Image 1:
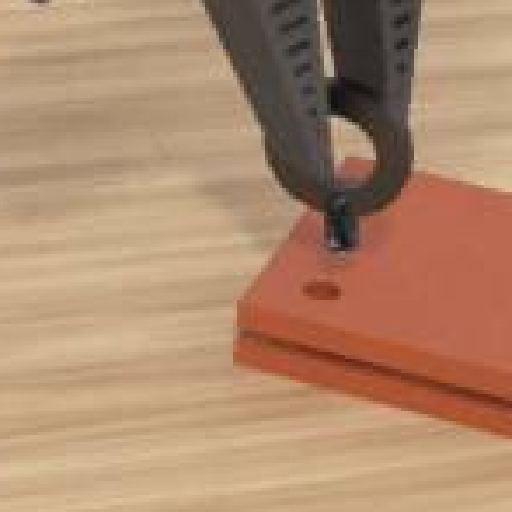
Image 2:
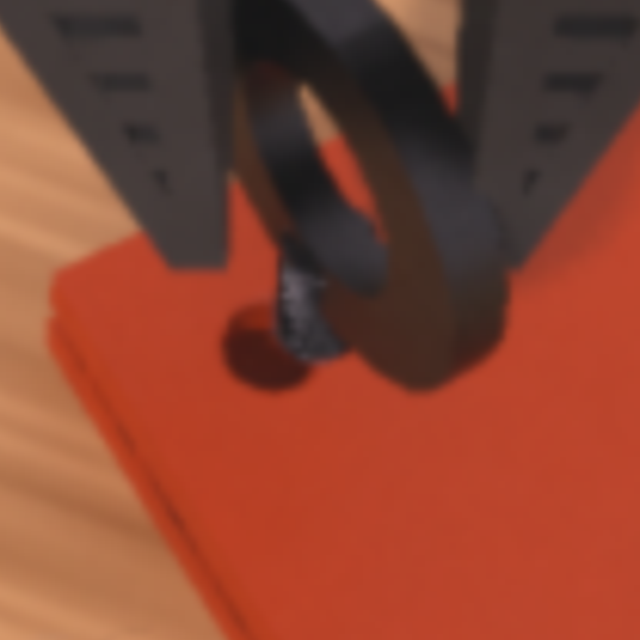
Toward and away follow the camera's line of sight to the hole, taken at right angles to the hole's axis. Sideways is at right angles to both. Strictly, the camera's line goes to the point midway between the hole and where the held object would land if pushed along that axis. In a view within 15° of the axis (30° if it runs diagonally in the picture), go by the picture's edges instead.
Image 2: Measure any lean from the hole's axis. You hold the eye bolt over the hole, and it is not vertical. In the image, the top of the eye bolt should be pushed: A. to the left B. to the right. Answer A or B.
B

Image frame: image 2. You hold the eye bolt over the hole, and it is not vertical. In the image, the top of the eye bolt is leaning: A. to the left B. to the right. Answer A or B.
A

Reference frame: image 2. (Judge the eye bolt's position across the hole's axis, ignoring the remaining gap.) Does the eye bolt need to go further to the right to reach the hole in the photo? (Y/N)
N

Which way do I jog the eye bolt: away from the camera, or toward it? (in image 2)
away

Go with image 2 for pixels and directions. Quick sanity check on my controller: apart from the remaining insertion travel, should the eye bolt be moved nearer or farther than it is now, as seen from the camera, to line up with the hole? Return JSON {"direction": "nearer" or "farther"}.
{"direction": "farther"}

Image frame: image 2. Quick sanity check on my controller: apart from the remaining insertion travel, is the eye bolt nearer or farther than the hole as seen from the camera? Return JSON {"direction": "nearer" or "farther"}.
{"direction": "nearer"}
